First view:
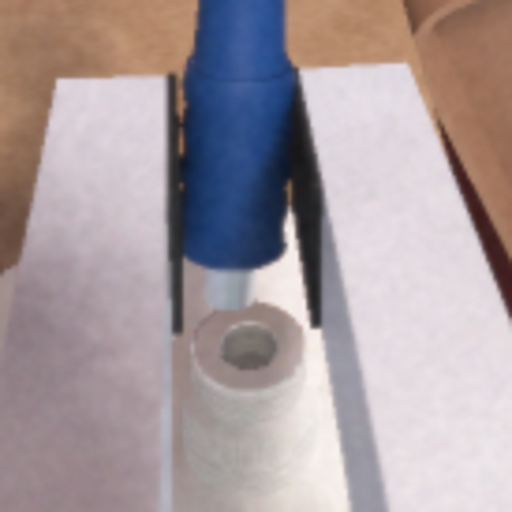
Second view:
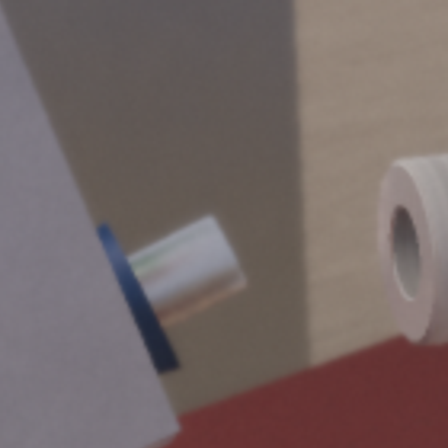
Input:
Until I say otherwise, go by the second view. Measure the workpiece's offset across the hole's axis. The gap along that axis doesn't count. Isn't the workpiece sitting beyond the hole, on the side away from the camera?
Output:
No
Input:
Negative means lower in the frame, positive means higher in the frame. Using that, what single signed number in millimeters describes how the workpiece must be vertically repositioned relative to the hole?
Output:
-1.7 mm
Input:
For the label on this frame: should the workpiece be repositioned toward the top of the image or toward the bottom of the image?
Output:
Bottom
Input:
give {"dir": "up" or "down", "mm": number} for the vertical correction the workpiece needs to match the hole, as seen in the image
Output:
{"dir": "down", "mm": 1.7}
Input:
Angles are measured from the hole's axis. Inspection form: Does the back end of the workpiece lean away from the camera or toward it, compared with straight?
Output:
The back end leans 11° away from the camera.
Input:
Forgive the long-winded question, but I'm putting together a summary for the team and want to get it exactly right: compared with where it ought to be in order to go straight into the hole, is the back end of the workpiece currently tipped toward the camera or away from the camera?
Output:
Away
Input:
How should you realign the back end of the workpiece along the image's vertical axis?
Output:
Tilt it up
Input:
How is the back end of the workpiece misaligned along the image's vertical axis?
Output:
Tilted down
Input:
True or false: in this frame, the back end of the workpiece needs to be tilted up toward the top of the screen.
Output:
True
